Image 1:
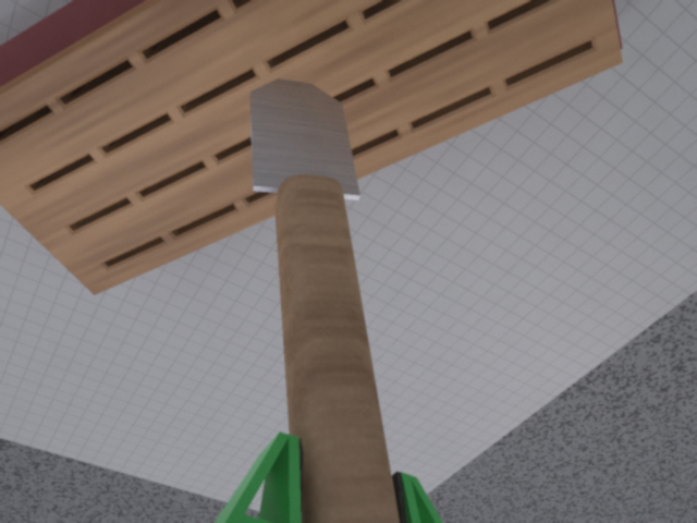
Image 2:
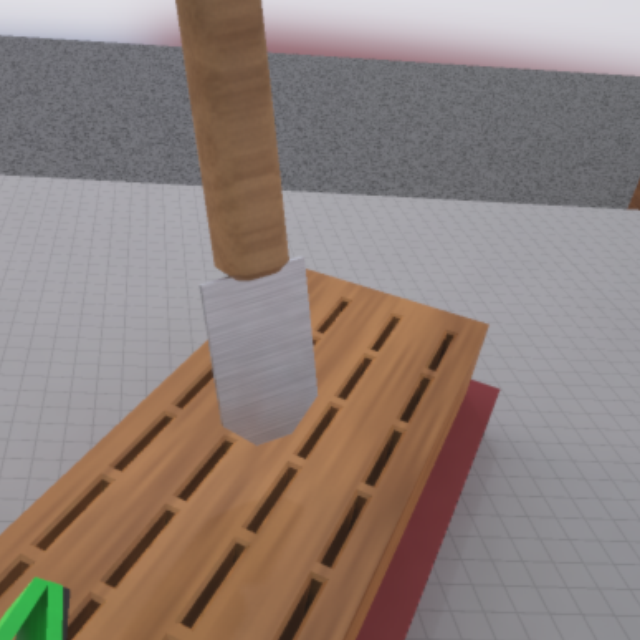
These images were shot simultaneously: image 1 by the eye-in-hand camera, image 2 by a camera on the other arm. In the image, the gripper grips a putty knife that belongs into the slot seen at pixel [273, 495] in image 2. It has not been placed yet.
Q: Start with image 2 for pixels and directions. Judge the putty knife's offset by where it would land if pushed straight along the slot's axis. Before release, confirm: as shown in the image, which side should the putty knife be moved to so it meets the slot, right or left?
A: Right
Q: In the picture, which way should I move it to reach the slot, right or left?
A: right
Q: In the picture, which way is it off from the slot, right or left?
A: left
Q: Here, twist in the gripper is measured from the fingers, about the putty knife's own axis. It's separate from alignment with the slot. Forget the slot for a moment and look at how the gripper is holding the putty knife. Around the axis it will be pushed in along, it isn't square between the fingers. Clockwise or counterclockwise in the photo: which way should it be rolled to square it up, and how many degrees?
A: clockwise, 17 degrees
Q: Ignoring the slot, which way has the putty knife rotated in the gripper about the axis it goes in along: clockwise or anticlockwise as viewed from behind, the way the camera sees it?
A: anticlockwise
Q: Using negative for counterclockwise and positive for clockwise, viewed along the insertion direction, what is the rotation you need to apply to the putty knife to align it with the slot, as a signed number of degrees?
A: -39°
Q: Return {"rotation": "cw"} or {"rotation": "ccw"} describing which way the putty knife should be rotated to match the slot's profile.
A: {"rotation": "ccw"}
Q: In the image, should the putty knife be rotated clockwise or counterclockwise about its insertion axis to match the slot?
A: counterclockwise
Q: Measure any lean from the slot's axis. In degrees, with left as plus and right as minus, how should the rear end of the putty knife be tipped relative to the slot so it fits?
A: -15°
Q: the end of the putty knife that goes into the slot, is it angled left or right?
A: right
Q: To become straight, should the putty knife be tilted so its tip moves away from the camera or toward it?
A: It should be tilted so its tip moves away from the camera.
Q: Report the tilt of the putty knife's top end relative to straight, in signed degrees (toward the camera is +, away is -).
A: -6°
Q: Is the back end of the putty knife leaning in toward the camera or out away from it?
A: away
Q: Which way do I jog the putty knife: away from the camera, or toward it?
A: toward
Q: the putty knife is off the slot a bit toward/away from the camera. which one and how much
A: away, 6.6 mm
